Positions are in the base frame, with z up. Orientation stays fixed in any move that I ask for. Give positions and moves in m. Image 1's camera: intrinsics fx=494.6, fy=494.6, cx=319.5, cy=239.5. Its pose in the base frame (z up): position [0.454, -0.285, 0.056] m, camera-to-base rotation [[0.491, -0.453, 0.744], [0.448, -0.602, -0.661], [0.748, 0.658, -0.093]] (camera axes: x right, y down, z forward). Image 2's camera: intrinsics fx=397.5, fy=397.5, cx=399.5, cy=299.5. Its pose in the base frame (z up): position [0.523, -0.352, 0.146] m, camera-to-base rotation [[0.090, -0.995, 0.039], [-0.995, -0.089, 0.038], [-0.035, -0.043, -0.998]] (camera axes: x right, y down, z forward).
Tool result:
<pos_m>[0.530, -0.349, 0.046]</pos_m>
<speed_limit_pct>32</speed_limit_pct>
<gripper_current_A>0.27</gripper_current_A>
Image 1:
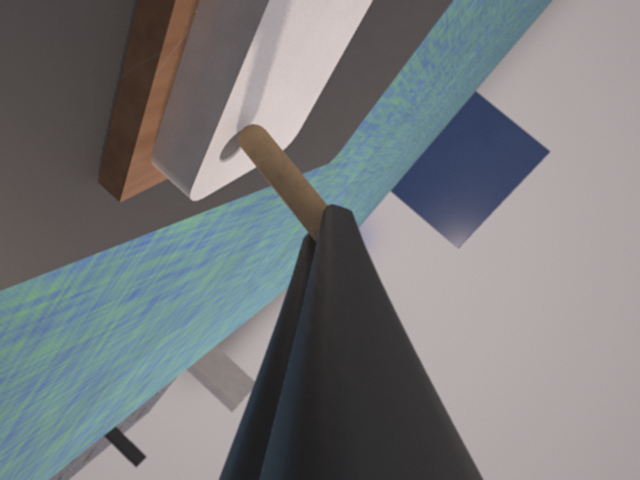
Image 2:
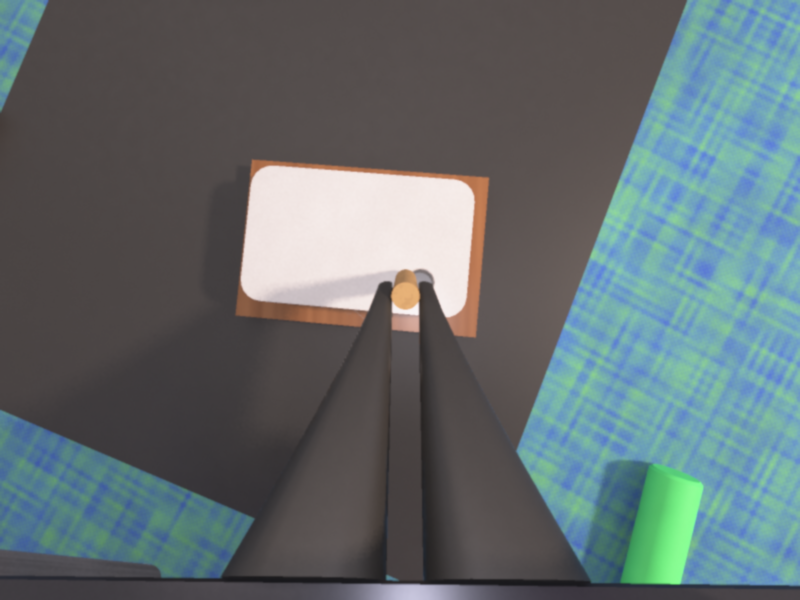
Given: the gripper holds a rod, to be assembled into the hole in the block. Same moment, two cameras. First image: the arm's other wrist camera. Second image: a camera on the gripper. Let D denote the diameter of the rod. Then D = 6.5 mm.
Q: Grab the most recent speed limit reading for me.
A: 32%
